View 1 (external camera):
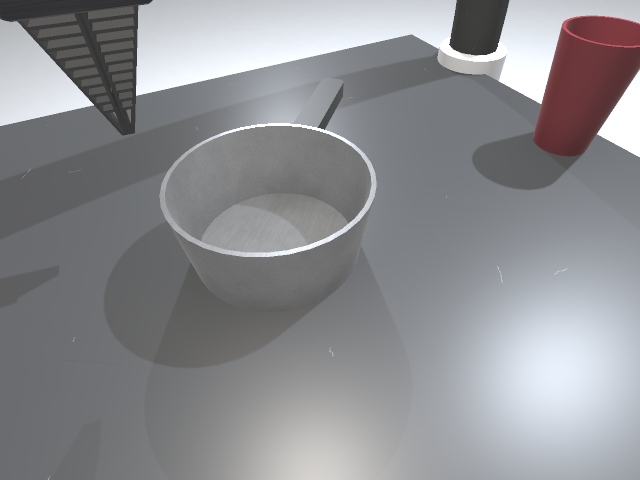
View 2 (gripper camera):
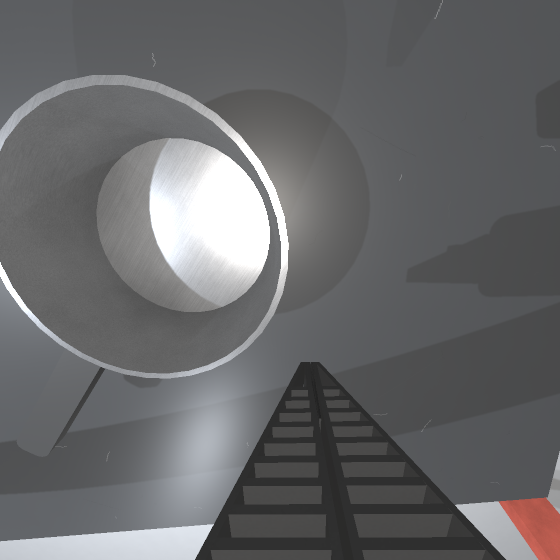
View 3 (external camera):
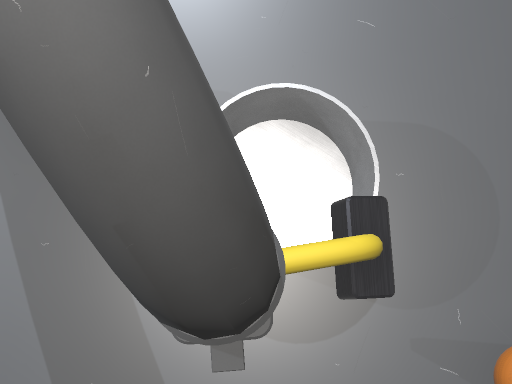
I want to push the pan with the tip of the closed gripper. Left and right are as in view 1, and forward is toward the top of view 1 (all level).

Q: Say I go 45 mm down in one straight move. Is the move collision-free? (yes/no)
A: yes
